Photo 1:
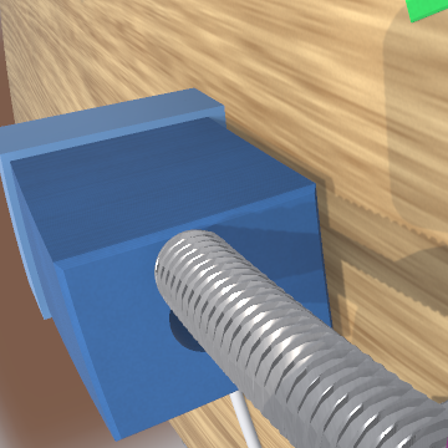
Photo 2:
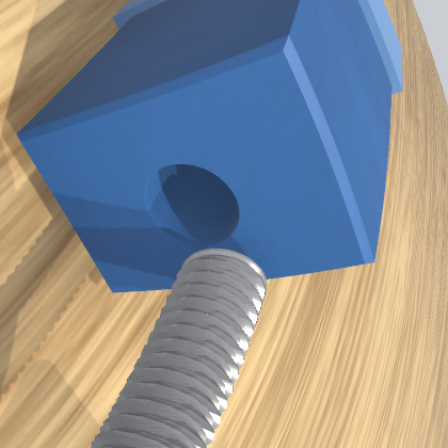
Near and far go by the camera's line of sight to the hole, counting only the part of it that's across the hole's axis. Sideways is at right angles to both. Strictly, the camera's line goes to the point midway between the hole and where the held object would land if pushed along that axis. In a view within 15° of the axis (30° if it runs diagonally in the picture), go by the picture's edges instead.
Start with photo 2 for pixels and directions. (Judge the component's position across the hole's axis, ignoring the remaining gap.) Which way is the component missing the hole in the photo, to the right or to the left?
It's missing it to the right.
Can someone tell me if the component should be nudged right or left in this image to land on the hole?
It should be nudged left.
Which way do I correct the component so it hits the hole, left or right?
left
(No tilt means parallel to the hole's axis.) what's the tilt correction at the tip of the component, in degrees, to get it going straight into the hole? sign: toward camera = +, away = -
-2°
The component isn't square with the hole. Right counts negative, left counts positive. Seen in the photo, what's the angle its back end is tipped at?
-4°
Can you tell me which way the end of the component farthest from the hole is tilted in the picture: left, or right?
Right
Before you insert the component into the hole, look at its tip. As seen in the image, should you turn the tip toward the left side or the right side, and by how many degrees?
The right side, 4 degrees
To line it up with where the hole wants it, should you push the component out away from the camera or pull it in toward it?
Pull in
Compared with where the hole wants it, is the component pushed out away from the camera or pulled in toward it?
Pushed out
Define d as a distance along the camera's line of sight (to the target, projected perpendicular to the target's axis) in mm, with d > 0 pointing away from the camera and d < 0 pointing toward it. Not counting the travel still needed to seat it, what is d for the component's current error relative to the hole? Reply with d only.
7.6
